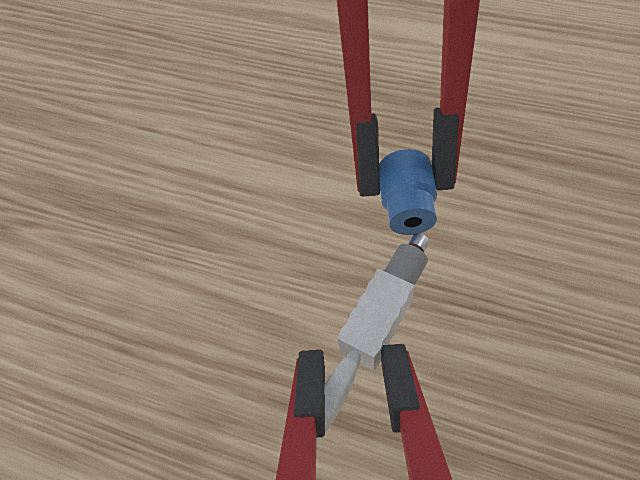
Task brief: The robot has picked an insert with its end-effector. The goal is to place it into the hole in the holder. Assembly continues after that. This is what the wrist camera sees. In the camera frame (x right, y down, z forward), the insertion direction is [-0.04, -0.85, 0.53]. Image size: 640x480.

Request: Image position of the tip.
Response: (421, 238)
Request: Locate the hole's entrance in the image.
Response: (413, 222)
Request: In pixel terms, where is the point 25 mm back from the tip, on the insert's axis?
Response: (384, 304)
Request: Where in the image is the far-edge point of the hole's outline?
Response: (413, 227)
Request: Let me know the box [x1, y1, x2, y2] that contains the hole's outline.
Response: [403, 217, 422, 227]
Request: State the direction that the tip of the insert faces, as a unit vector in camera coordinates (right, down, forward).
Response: [0.50, -0.75, 0.43]
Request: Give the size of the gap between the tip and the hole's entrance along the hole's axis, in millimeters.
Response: 6.6 mm
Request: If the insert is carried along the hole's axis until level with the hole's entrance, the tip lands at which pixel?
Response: (418, 220)
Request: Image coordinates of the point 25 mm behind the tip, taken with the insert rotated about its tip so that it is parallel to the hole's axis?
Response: (434, 313)
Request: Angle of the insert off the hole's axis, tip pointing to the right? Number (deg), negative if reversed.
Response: 32
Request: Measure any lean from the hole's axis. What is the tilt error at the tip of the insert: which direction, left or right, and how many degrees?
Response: Right, 32°
